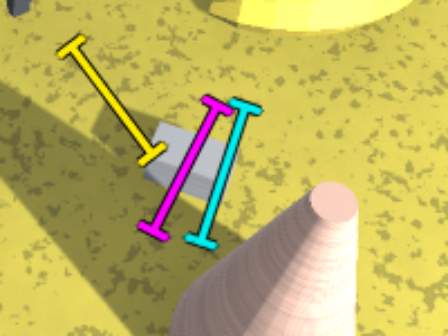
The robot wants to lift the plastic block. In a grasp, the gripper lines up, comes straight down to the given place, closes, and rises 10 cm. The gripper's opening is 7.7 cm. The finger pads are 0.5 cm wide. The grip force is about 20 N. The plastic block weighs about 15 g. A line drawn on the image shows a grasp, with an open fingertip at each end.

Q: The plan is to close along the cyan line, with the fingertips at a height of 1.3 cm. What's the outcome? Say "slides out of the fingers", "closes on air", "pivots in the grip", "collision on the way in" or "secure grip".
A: secure grip
